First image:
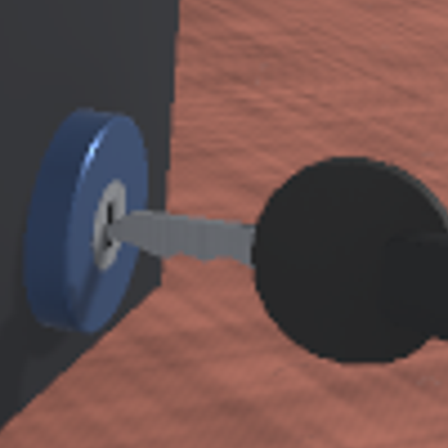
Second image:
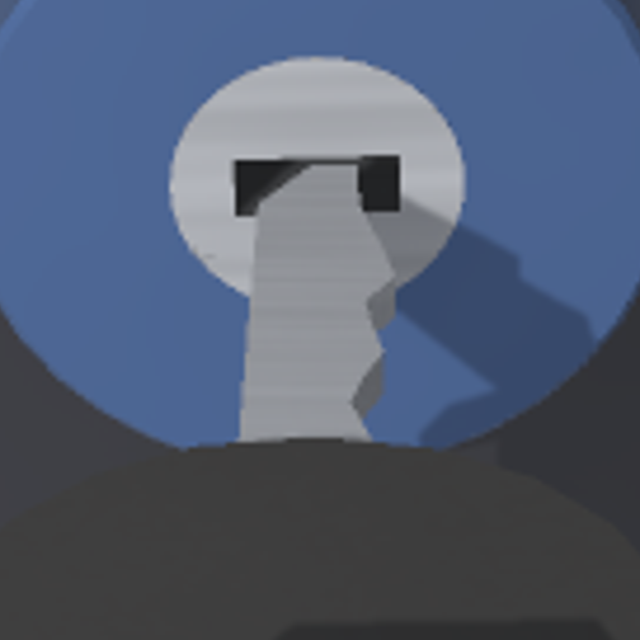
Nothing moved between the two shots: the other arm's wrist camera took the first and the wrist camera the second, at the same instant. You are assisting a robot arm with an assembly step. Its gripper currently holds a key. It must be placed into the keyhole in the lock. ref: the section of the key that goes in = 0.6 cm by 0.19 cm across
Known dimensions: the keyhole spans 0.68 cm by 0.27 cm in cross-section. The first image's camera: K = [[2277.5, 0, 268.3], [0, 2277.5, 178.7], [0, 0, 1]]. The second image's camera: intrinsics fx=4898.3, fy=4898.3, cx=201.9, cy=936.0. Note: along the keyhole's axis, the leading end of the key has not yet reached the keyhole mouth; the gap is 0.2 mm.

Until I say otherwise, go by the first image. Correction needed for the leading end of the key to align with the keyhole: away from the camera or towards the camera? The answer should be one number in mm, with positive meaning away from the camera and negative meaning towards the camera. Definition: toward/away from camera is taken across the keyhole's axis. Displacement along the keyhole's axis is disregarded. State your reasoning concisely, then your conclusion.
The first image: leading end at (110, 230), keyhole at (109, 225)
The second image: leading end at (335, 185), keyhole at (317, 185)
Let g be the gap along the axis, d the offset away from the first image's camera, and s the offset downward in the first image
s ≈ 0.7 mm
In the first image it looks 0.3 mm out along the axis: 0.95 g + 0.33 d = 0.3
In the second image it looks 0.0 mm out along the axis: 0.53 g - 0.8 d + 0.29 s = 0.0
Solving: g = 0.2 mm, d = 0.4 mm
Answer: -0.4
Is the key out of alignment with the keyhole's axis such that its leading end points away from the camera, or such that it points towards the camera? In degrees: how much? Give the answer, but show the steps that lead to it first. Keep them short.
If it were straight, the key would be seen about 71° from end-on
It's seen about 70° from end-on
Its tail end leans 71 - 70 = 1° towards the camera, so its leading end points away from the camera
Answer: 1° away
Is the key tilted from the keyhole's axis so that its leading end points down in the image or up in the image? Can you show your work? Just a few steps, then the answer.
Leading end at (110, 230)
30 mm back along its center line: (330, 258)
If it were straight, that would be at (329, 269)
The difference has a component of 10.4 px up in the image
At about 7.81 px/mm, that's 10.4 / 7.81 = 1.3 mm
Its tail end leans asin(1.3 / 30) = 2° that way, so its leading end points down in the image
Answer: down
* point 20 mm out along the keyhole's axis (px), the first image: (253, 250)
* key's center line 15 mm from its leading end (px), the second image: (322, 395)
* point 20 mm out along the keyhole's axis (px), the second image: (323, 471)
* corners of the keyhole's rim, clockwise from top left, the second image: (233, 159), (399, 154), (400, 211), (235, 216)
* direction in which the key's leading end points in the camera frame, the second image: [0.05, -0.66, 0.75]
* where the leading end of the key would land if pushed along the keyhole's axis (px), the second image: (335, 182)
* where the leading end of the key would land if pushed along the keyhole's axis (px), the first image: (109, 230)
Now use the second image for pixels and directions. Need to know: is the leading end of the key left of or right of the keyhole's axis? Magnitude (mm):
0.7 mm right
